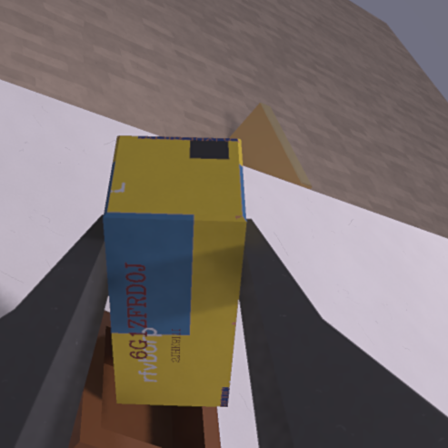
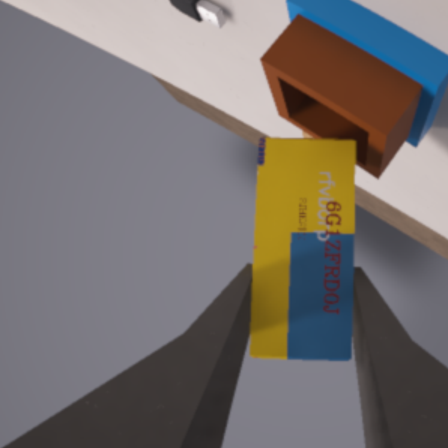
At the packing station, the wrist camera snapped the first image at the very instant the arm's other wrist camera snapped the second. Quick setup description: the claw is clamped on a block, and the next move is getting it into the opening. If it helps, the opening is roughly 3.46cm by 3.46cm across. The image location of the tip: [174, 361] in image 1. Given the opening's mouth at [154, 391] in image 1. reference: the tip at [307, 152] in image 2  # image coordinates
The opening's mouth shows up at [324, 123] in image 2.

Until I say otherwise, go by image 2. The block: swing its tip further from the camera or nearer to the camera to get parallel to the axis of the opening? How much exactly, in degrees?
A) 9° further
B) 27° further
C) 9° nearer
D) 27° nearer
C
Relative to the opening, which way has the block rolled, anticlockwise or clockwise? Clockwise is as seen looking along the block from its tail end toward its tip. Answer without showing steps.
Clockwise
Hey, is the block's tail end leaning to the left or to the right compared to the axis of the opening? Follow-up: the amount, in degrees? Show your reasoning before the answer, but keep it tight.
Tip at [307, 152]
50 mm back along its center line: [303, 299]
If it were straight, that would be at [220, 271]
The difference has a component of 81.9 px to the right
At about 3.04 px/mm, that's 81.9 / 3.04 = 26.9 mm
Its tail end leans asin(26.9 / 50) = 33° that way, so its tip points to the left
Answer: Right, 33°
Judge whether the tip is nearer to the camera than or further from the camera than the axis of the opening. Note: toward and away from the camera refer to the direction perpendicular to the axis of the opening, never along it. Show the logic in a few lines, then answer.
Image 2: tip at [307, 152], opening at [324, 123]
Image 1: tip at [174, 361], opening at [154, 391]
Let g be the gap along the axis, d the offset away from image 2's camera, and s the offset to the right in image 2
s ≈ 1.2 mm
In image 2 it looks 11.2 mm out along the axis: 0.96 g + 0.28 d = 11.2
In image 1 it looks 9.7 mm out along the axis: 0.73 g + 0.62 d - 0.28 s = 9.7
Solving: g = 10.6 mm, d = 3.7 mm
Answer: Further
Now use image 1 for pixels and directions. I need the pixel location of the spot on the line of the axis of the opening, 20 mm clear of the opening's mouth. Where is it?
[194, 355]
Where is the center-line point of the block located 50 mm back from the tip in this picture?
[176, 234]
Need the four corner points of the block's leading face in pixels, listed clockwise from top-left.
[129, 322], [222, 325], [224, 406], [120, 402]
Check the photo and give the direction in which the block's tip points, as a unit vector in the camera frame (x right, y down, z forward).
[-0.01, 0.77, 0.64]
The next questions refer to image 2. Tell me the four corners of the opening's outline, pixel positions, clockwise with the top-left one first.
[277, 76], [369, 132], [365, 166], [289, 117]
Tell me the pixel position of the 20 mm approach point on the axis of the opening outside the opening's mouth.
[289, 170]
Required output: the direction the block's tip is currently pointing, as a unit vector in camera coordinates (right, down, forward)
[0.03, -0.99, 0.13]
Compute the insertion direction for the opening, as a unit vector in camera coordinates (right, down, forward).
[0.58, -0.81, 0.07]
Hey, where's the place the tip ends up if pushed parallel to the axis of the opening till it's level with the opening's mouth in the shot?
[325, 128]
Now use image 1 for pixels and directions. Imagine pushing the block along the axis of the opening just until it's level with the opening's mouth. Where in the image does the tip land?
[153, 380]
